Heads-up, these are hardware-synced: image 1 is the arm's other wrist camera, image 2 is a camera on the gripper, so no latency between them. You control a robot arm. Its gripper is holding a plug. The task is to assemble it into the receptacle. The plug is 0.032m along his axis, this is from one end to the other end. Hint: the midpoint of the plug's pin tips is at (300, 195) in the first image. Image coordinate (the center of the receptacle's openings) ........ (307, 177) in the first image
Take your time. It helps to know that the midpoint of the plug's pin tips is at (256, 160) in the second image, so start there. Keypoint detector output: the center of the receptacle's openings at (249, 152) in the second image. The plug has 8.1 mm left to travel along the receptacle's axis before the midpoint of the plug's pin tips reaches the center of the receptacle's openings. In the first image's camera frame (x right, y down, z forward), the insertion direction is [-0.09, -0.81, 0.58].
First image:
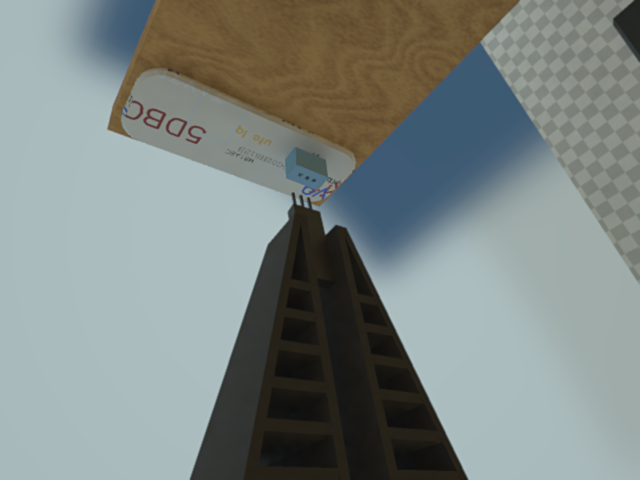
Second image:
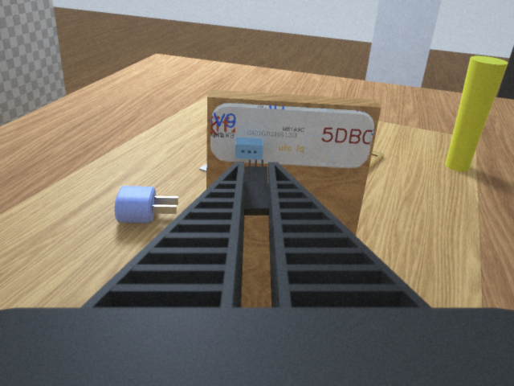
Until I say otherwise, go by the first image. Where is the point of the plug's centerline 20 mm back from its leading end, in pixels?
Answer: (310, 245)
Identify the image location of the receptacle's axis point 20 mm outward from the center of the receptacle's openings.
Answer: (312, 230)
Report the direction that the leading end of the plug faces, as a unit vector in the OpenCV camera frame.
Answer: [-0.16, -0.72, 0.68]
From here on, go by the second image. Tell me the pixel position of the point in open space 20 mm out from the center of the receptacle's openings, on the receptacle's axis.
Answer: (248, 173)
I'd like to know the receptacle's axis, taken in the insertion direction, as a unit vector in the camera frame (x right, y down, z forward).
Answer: [0.00, -0.49, 0.87]
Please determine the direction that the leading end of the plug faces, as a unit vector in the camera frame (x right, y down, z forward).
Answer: [-0.01, -0.61, 0.79]
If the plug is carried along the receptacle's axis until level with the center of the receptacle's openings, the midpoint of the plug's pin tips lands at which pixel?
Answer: (256, 152)
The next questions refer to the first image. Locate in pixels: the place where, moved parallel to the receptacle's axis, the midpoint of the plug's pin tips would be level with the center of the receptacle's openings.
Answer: (298, 175)
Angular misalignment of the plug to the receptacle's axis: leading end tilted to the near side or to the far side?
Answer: Far side
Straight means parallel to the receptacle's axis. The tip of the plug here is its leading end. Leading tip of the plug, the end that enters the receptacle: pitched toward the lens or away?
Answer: Away
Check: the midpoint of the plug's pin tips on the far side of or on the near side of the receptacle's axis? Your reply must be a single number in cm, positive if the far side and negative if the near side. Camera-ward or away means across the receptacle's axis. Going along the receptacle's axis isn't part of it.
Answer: -0.16
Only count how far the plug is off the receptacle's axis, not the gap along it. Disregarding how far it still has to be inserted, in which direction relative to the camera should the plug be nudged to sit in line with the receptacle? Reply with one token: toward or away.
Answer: away
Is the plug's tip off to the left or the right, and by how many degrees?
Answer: The left, 4°
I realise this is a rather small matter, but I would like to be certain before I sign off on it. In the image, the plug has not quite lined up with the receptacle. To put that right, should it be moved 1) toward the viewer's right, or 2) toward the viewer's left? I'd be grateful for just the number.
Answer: 1
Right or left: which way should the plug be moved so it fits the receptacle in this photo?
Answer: right
